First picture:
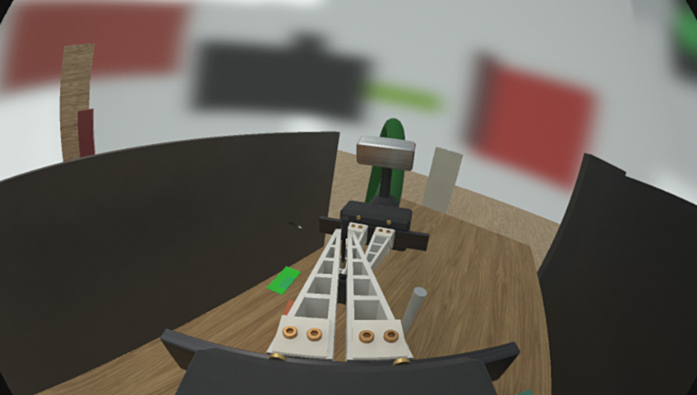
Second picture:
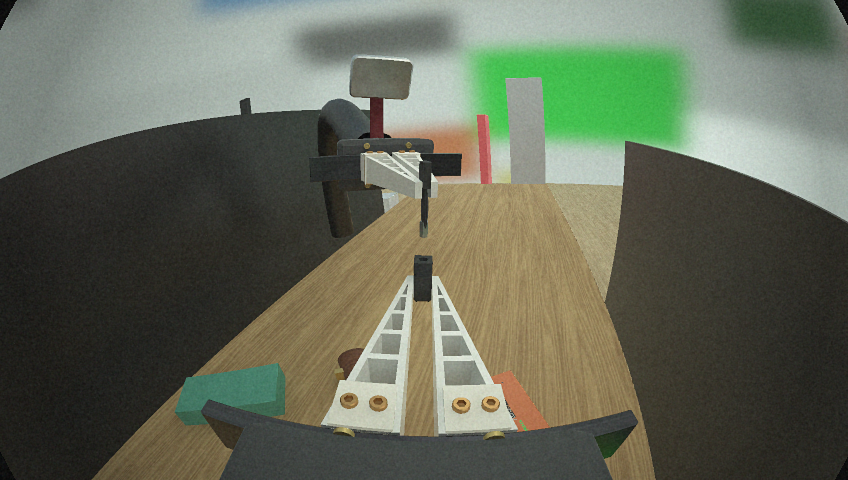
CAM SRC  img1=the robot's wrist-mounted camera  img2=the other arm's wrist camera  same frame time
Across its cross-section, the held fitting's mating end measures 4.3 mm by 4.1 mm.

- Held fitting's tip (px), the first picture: (342, 267)
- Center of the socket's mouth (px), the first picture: (343, 278)
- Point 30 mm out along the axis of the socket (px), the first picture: (344, 243)
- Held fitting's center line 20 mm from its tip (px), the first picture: (343, 243)
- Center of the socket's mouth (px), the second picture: (423, 259)
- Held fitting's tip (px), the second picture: (423, 236)
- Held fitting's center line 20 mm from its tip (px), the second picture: (424, 198)
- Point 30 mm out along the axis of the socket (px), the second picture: (424, 202)
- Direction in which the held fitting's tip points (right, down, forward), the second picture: [-0.02, 0.93, 0.38]
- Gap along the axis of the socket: 11.4 mm
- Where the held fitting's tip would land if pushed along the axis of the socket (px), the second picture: (423, 256)
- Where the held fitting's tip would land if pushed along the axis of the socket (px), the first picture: (342, 280)
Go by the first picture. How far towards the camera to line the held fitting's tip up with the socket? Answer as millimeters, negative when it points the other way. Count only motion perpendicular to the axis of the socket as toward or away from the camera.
-2.7
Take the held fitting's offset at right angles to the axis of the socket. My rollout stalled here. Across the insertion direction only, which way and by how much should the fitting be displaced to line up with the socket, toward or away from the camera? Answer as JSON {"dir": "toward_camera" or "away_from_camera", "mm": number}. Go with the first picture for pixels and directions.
{"dir": "away_from_camera", "mm": 2.7}
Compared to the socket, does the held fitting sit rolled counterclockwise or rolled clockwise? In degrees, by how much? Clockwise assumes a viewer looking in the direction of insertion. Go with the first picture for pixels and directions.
Can't tell exactly from this view: somewhere between 3 deg clockwise and 52 deg counterclockwise. A closer look or another angle would help.
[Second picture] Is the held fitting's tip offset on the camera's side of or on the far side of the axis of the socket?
Far side
